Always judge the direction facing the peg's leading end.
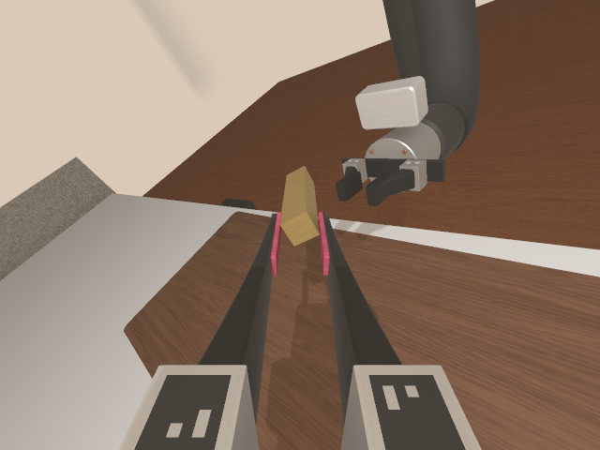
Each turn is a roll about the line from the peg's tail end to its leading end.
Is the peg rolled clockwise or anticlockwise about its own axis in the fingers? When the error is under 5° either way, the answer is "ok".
Clockwise
